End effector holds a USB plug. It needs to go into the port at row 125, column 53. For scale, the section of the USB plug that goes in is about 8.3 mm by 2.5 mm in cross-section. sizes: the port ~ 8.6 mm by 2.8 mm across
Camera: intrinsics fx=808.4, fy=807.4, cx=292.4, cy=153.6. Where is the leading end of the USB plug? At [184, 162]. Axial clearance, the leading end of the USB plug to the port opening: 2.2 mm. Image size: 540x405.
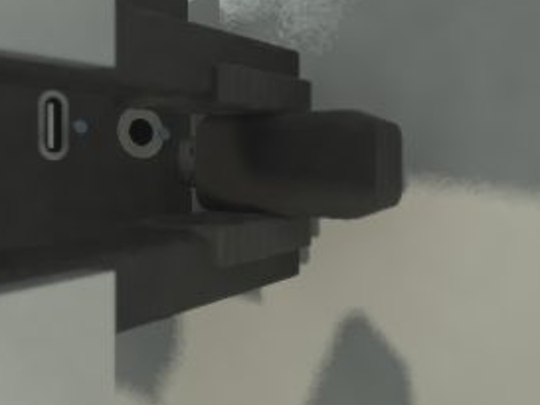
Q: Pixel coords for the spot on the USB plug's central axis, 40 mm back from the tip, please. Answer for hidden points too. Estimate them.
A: [382, 164]
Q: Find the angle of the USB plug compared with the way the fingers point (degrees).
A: 73.0°
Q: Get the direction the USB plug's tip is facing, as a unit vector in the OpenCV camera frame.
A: [-0.74, 0.00, 0.67]
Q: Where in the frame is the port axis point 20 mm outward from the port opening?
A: [119, 103]
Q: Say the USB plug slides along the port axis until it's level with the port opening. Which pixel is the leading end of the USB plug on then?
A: [177, 164]
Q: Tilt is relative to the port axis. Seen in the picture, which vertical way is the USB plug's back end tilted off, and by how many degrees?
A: Down, 7.9°
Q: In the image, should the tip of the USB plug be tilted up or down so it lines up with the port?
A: down
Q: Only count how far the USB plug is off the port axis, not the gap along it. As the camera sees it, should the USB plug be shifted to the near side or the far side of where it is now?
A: the near side
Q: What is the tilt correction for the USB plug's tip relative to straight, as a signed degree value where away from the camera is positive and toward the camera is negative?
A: +4.9°
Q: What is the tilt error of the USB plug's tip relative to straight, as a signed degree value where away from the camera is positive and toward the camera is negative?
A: -4.9°
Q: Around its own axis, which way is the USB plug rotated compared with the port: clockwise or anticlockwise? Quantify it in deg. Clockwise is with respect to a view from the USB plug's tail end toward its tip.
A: anticlockwise, 3.5°
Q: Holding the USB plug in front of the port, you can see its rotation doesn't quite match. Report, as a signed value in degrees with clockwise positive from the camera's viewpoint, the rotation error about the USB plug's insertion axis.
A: -3.5 degrees
